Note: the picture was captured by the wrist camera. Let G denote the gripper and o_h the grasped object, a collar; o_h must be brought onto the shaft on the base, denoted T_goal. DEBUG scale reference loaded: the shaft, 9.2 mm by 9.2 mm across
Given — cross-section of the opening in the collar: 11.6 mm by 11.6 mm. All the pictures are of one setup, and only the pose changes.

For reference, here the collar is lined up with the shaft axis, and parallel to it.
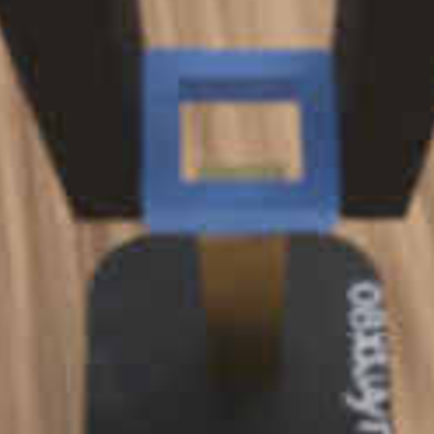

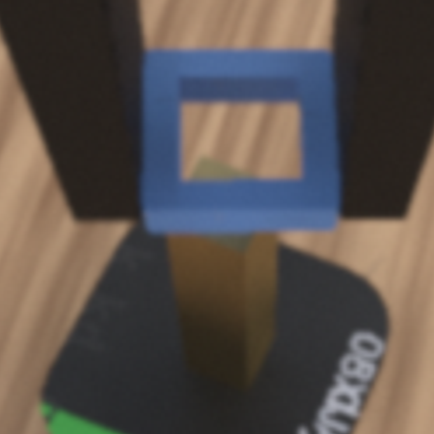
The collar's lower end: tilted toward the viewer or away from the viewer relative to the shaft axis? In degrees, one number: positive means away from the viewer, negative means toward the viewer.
0

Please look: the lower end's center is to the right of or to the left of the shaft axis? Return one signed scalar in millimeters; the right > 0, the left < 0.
2.0

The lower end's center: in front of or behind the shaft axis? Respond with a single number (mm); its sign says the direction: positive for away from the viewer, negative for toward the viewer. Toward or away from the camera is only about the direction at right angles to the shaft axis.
-0.8
